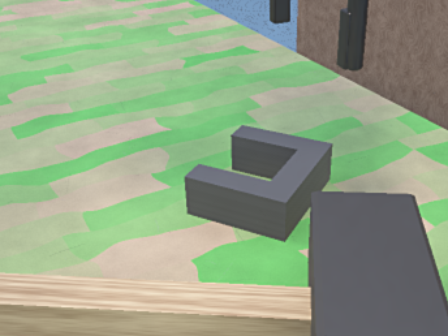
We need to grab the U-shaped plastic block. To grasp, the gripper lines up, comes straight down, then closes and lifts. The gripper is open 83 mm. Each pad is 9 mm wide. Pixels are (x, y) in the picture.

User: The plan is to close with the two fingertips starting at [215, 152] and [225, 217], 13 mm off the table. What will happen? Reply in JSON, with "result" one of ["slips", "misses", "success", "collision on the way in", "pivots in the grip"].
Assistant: {"result": "success"}
